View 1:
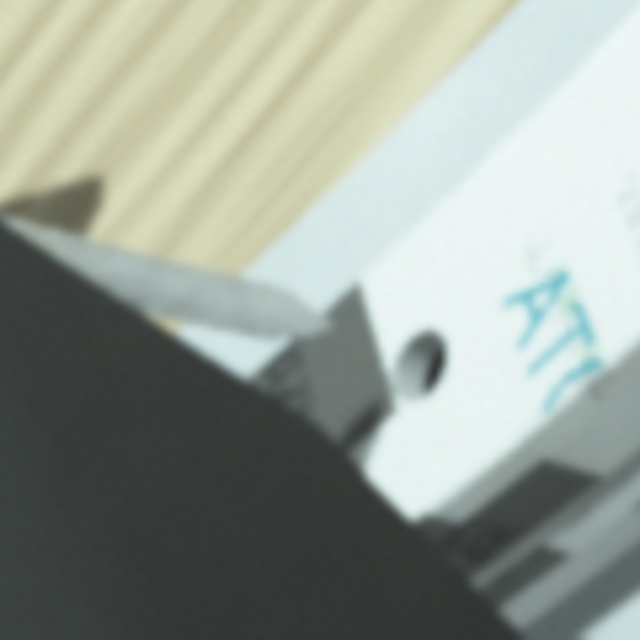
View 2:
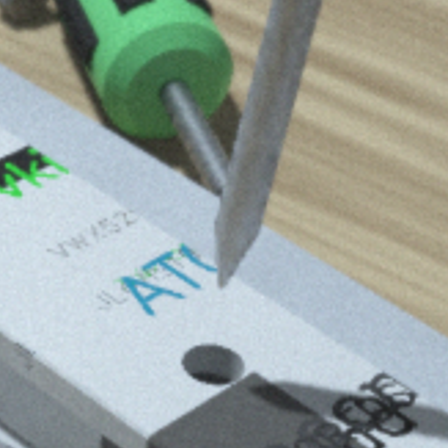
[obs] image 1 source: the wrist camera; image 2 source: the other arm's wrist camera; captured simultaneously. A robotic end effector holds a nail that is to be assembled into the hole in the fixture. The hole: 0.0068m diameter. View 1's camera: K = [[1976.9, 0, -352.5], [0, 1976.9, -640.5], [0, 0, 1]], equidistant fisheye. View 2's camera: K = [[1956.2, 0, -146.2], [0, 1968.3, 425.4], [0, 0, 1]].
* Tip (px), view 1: x=327, y=325
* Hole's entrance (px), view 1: x=419, y=365
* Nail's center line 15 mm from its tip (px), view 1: x=207, y=298
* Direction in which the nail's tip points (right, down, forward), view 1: [0.83, 0.43, 0.36]
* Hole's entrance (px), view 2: x=213, y=364
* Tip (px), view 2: x=220, y=288
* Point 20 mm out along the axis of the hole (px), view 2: x=239, y=210
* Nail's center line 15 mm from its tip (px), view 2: x=256, y=153
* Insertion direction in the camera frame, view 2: [-0.01, 0.74, 0.67]
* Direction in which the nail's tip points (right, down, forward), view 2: [-0.14, 0.84, 0.52]
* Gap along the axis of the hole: 0.0107 m
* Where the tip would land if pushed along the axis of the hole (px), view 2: x=207, y=368
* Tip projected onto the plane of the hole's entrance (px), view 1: x=417, y=357

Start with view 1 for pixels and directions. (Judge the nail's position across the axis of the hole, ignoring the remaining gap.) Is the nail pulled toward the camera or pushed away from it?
pushed

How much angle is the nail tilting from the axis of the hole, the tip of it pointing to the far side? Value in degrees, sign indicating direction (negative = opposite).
11

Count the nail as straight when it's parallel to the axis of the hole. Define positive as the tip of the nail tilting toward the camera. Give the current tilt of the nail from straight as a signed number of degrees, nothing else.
-11

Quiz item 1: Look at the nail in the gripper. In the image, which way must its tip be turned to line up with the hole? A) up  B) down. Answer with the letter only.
B

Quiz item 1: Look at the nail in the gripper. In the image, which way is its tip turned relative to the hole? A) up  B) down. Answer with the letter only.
A

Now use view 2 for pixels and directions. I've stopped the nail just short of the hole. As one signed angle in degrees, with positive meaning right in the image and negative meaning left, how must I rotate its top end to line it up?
-5°

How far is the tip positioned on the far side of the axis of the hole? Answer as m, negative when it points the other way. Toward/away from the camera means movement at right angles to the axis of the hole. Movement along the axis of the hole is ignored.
-0.0008

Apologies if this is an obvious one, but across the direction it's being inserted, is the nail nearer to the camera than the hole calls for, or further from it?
nearer

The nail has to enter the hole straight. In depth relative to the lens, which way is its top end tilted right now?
Away from the lens
